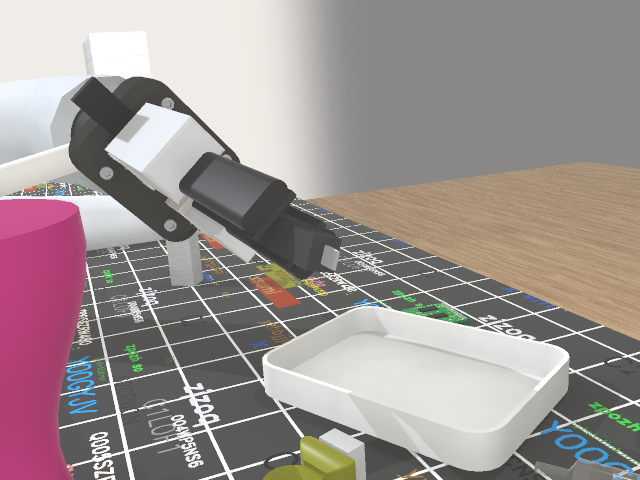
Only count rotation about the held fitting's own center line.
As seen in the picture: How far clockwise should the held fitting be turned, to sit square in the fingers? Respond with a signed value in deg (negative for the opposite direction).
+31

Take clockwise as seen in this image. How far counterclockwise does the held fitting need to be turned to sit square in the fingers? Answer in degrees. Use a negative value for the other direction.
-31
